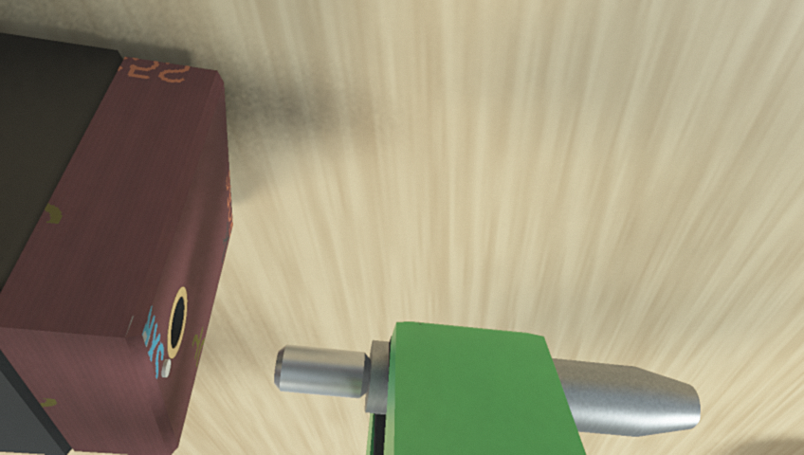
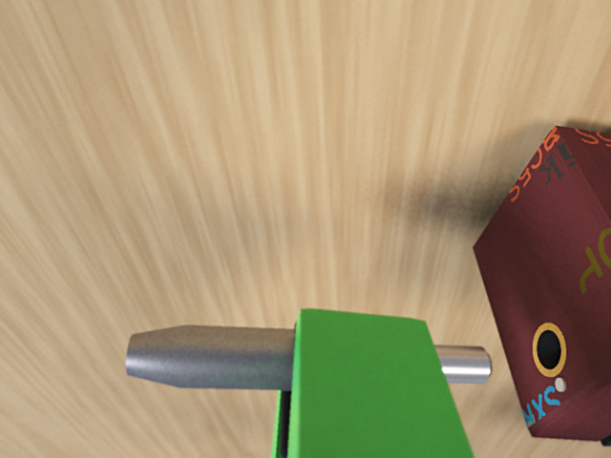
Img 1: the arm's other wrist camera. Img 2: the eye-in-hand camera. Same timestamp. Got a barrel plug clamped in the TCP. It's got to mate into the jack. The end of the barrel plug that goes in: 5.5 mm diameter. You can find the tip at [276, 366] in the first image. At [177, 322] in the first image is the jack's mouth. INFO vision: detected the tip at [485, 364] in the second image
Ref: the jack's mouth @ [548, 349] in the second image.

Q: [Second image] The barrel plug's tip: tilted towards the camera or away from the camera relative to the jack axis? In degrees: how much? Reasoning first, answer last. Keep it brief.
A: If it were straight, the barrel plug would be seen about 61° from end-on
It's seen about 63° from end-on
Its tail end leans 63 - 61 = 2° away from the camera, so its tip points towards the camera
Answer: 2 deg towards
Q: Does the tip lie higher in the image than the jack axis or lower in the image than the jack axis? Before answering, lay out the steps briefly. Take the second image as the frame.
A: Tip at [485, 364], jack at [548, 349]
Gap along the axis ≈ 12.3 mm
Pushed straight in, it lands at [561, 371]
Its miss has a component of 20.8 px down in the image
Scale that way ≈ 6.59 px/mm
Offset = 20.8 / 6.59 = 3.2 mm
Answer: Lower
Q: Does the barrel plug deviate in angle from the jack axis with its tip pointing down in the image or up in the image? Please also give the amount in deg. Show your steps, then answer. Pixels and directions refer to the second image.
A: Tip at [485, 364]
50 mm back along its center line: [140, 354]
If it were straight, that would be at [141, 335]
The difference has a component of 19.7 px down in the image
At about 7.6 px/mm, that's 19.7 / 7.6 = 2.6 mm
Its tail end leans asin(2.6 / 50) = 3° that way, so its tip points up in the image
Answer: 3 deg up
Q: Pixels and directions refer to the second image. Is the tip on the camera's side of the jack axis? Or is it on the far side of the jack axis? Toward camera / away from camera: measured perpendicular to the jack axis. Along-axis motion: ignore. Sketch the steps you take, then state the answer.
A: The second image: tip at [485, 364], jack at [548, 349]
The first image: tip at [276, 366], jack at [177, 322]
Let g be the gap along the axis, d the offset away from the second image's camera, and s the offset downward in the second image
s ≈ 3.1 mm
In the second image it looks 8.4 mm out along the axis: 0.82 g + 0.57 d - 0.01 s = 8.4
In the first image it looks 4.1 mm across the axis (down is positive): -0.86 d + 0.51 s = 4.1
Solving: g = 12.3 mm, d = -2.9 mm
Answer: Camera's side
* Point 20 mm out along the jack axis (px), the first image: [344, 337]
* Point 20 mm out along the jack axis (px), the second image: [429, 338]
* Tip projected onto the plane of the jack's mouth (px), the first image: [169, 357]
